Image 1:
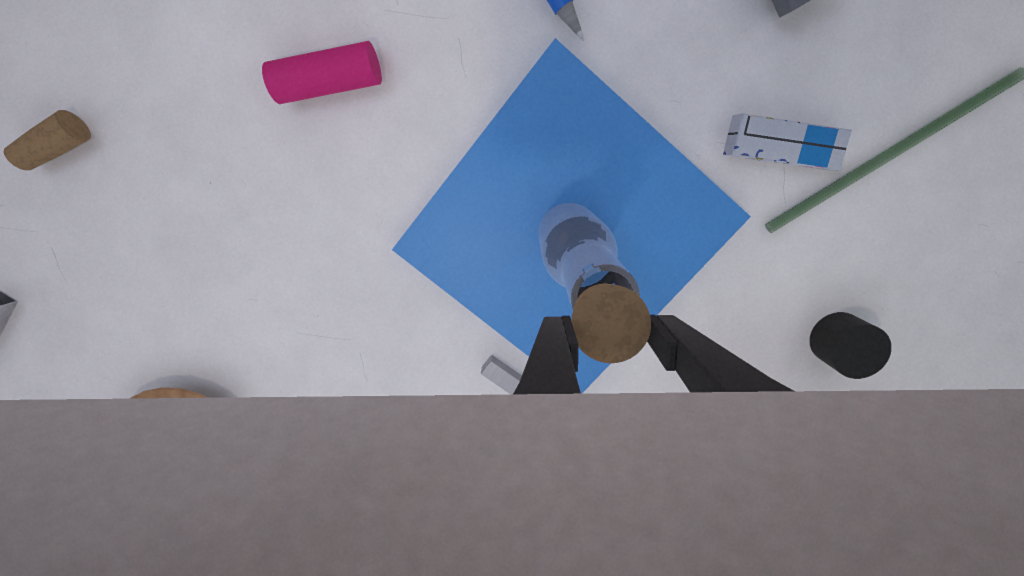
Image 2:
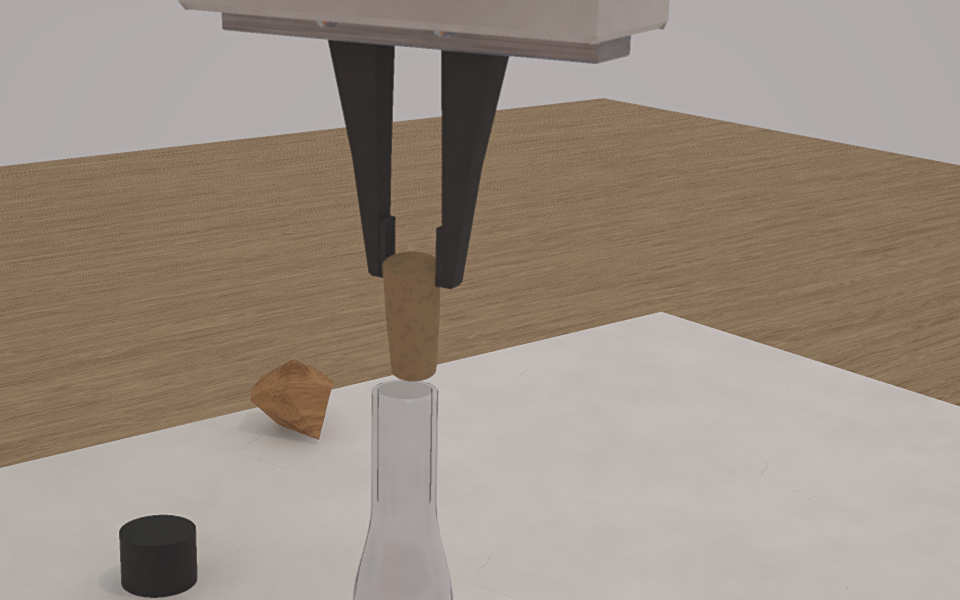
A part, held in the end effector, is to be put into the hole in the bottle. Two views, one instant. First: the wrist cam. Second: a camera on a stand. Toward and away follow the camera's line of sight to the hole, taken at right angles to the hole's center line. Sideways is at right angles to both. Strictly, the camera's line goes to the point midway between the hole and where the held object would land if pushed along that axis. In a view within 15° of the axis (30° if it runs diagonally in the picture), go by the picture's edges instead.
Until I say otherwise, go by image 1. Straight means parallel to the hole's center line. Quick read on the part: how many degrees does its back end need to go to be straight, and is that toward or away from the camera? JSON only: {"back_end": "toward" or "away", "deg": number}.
{"back_end": "away", "deg": 13}

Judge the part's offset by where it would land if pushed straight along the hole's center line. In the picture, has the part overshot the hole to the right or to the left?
It has overshot to the left.

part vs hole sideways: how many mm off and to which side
2 mm, left
